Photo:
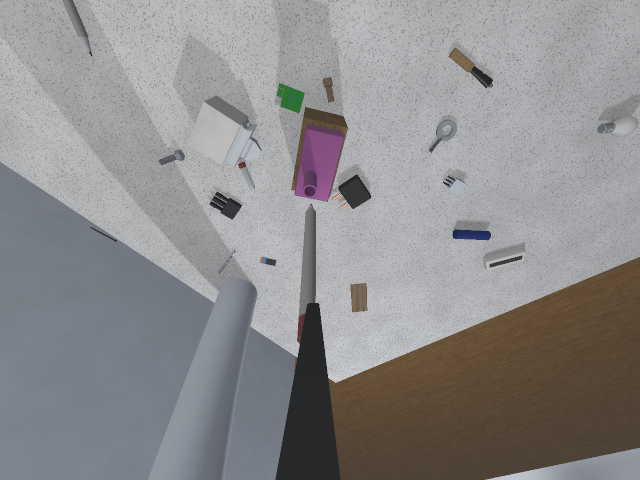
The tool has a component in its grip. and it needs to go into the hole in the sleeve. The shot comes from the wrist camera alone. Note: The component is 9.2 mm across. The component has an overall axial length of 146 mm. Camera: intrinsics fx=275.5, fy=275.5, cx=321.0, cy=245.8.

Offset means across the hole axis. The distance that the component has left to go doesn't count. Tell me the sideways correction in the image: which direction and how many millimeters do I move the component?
Left, 2 mm
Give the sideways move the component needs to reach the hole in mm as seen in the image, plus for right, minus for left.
-2 mm
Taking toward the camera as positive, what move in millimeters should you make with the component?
-2 mm
